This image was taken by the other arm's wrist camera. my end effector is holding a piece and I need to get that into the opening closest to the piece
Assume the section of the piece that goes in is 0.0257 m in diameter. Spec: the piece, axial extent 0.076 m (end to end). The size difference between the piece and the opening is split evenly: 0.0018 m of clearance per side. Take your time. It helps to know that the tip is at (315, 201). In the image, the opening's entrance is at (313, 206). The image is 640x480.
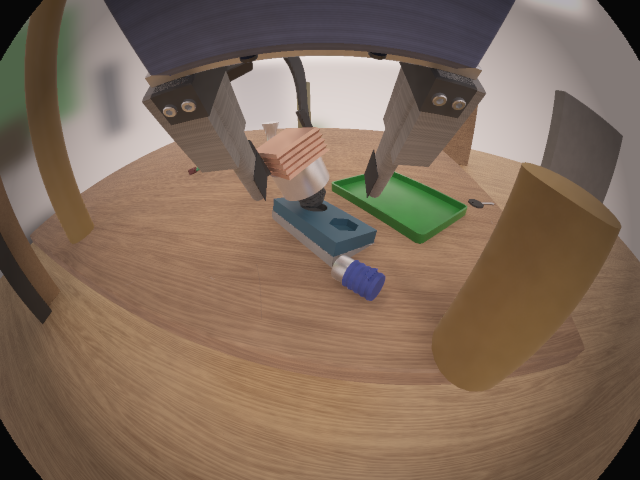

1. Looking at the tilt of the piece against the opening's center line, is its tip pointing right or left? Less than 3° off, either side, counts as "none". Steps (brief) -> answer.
Tip at (315, 201)
50 mm back along its center line: (294, 162)
If it were straight, that would be at (322, 155)
The difference has a component of 25.9 px left
At about 1.04 px/mm, that's 25.9 / 1.04 = 24.9 mm
Its back end leans asin(24.9 / 50) = 30° that way, so its tip points right
Answer: right

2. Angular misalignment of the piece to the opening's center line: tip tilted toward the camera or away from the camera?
away
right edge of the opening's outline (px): (327, 207)
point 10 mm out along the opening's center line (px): (315, 197)
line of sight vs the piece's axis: 58°
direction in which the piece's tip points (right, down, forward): [0.39, 0.65, 0.66]
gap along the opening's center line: 6.4 mm
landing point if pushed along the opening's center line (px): (314, 207)
